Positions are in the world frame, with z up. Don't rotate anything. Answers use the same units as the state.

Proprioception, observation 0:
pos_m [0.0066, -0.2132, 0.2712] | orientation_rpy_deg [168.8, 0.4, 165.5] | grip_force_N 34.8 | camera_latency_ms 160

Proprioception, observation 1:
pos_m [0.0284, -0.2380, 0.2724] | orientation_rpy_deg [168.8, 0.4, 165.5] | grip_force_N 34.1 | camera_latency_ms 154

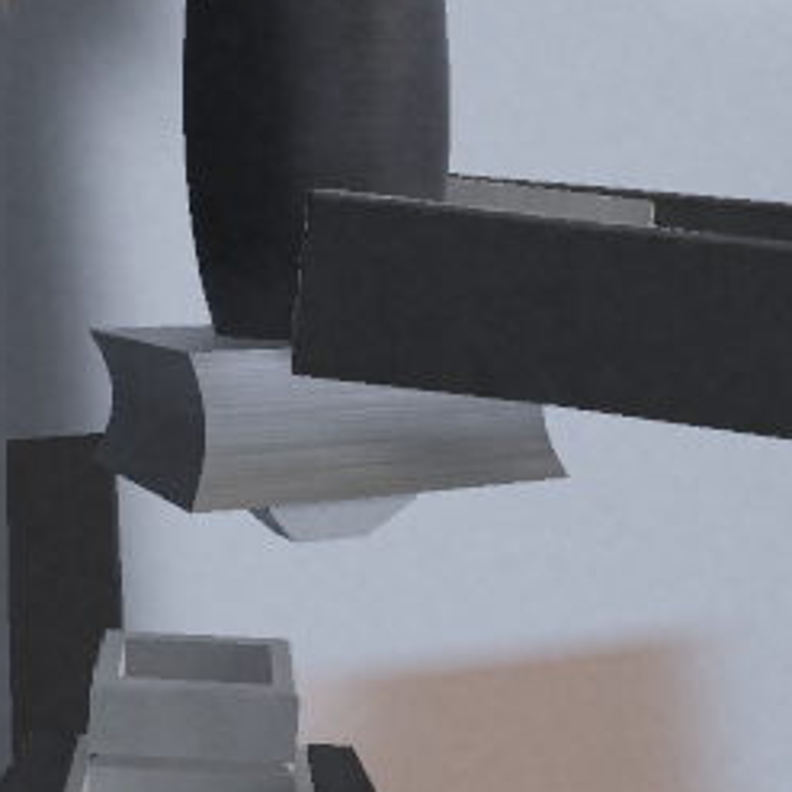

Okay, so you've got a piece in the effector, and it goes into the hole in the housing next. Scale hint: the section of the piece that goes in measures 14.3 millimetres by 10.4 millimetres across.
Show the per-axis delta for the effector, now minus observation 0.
[0.0218, -0.0248, 0.0012]

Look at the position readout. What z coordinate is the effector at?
0.2724 m
